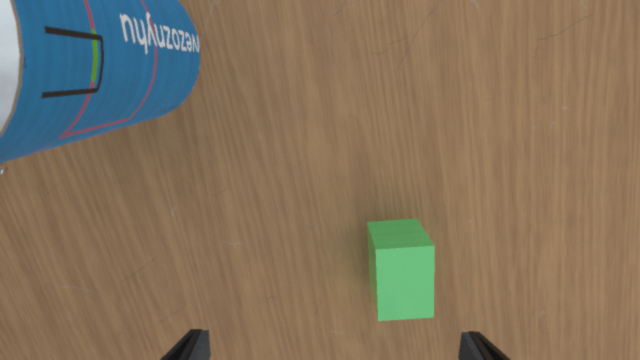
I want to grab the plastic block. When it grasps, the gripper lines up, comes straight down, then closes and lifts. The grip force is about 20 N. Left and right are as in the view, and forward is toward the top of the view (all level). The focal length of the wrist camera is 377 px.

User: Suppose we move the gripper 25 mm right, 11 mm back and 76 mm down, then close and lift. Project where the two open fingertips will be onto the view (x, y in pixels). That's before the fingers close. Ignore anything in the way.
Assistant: (297, 260) and (453, 262)

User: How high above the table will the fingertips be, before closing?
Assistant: 13 mm

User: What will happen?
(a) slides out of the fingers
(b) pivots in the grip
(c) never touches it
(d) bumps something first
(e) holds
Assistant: e
